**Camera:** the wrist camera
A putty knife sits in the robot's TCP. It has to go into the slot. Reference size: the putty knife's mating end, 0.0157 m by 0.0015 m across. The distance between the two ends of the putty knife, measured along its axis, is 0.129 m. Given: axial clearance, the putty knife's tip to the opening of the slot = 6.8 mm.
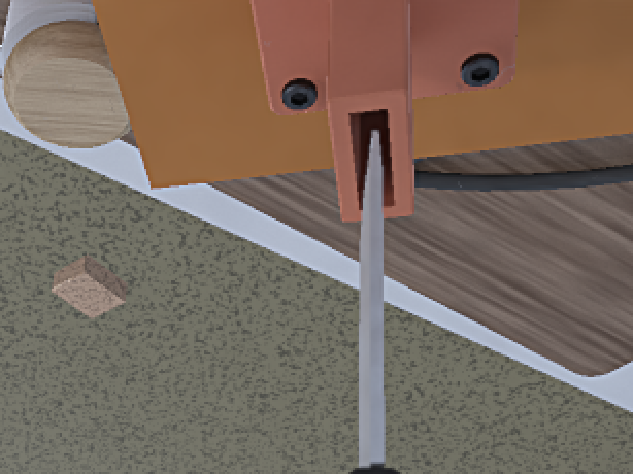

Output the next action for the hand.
Swing the putty knife's back end 3° toward the viewer, pivoting on its tip. Twist it 9° anticlockwise, as seen from its back end. Move the putty knife 6 mm away from the viewer. Then slide it straight in.

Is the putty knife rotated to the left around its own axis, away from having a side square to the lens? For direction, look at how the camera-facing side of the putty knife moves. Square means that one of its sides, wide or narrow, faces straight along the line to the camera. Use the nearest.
no

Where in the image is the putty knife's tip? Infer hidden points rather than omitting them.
[370, 166]

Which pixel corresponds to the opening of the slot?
[372, 162]

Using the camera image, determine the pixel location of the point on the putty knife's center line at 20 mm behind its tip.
[370, 290]

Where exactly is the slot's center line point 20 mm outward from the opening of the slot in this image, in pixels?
[372, 273]

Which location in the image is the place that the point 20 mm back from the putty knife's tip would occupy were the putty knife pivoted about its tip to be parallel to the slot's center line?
[370, 284]

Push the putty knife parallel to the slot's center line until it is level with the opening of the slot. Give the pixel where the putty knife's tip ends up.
[370, 128]

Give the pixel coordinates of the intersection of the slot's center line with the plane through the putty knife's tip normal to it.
[372, 198]
